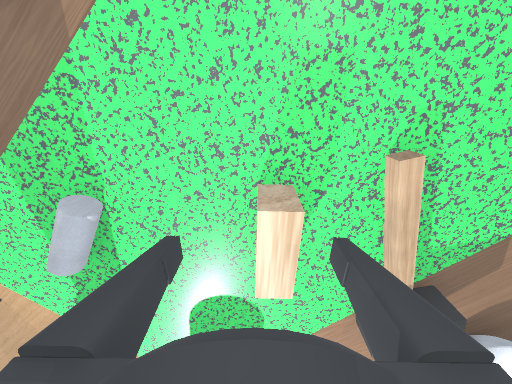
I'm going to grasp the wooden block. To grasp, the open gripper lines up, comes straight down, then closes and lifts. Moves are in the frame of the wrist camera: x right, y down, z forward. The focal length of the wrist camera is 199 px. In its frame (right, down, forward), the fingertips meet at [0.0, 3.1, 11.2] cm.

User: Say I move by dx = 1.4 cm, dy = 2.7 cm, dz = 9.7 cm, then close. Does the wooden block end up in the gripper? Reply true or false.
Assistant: true
